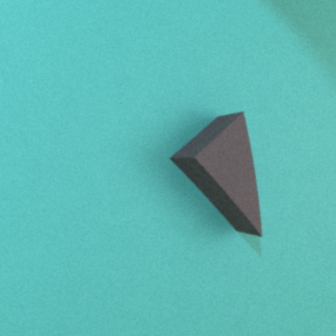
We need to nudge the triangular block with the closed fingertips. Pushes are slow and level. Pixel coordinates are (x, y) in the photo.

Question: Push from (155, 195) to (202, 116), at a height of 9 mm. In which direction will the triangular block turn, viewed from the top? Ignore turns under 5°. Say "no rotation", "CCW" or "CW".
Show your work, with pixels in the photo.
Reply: In the photo, it goes mostly up.
The center of mass is at (223, 169).
The push's line passes left of the center of mass.
Pushing up, left of the center of mass, turns it clockwise.
Answer: CW
